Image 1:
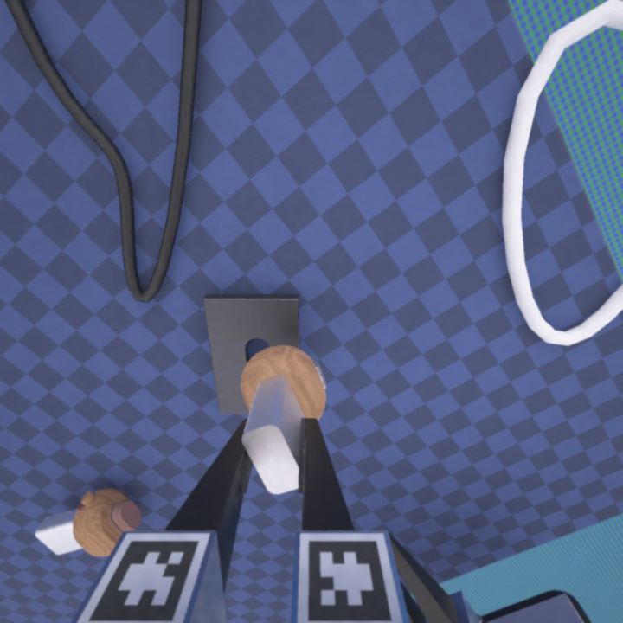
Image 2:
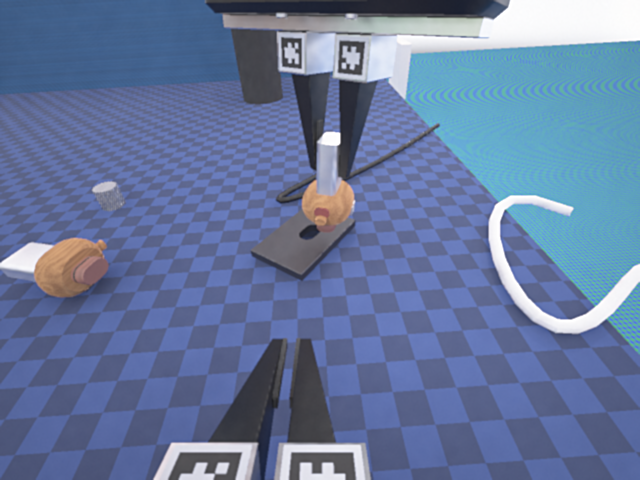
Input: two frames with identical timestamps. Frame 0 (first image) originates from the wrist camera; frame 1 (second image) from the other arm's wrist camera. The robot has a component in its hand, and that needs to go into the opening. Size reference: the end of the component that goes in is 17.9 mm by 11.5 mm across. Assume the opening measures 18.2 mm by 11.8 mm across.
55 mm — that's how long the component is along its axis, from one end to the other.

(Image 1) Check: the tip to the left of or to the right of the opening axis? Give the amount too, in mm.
Right, 14.0 mm
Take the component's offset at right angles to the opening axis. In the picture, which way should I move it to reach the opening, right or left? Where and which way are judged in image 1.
left
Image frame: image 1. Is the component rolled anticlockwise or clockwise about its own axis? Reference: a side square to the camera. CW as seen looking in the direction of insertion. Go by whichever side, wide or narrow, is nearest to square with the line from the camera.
Anticlockwise
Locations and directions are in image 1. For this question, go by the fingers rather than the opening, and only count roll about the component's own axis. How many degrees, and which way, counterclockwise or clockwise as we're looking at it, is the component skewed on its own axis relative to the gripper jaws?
21 degrees counterclockwise
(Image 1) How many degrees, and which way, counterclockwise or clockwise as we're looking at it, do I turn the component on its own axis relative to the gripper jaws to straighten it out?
21 degrees clockwise
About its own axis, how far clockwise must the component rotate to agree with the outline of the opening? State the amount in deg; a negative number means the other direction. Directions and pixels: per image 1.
21
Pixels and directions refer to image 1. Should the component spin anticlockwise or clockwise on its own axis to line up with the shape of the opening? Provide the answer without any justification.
Clockwise
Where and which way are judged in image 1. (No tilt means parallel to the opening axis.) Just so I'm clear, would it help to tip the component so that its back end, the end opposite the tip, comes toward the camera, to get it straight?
No
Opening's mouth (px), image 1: (258, 355)
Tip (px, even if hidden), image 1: (287, 369)
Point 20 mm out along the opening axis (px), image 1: (250, 381)
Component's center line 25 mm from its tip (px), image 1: (282, 401)
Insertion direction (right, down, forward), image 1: [0.01, -0.41, 0.91]
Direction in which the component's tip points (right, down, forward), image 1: [0.00, -0.30, 0.95]
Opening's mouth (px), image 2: (310, 231)
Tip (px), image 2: (327, 225)
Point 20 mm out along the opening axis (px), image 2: (308, 207)
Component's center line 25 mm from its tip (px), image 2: (329, 189)
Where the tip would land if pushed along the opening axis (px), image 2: (327, 238)
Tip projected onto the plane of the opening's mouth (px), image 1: (288, 355)
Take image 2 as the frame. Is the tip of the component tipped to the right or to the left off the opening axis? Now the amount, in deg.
Left, 4°
